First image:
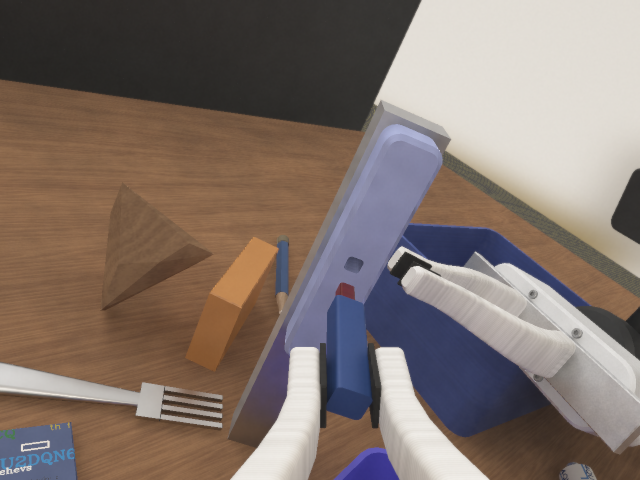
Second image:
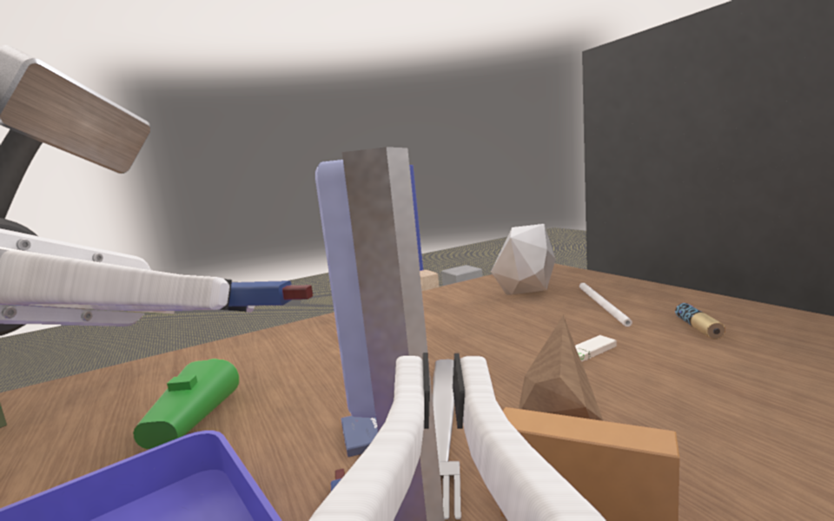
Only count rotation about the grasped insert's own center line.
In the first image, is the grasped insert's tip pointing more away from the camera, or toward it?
Away

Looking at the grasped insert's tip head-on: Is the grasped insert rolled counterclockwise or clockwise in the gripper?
Counterclockwise

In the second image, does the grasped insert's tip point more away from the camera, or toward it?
Toward
